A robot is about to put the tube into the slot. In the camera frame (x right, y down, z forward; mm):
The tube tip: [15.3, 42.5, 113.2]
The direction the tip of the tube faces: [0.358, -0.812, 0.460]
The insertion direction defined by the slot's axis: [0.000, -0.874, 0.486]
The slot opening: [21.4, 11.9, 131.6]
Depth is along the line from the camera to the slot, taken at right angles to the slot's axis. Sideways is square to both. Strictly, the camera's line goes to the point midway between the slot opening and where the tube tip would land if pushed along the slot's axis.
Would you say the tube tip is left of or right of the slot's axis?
left
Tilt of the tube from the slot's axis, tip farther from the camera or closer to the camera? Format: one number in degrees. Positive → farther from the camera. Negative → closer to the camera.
4
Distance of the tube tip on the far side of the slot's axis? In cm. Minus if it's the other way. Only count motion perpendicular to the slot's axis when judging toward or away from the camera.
-0.21
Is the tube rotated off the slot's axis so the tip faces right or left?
right
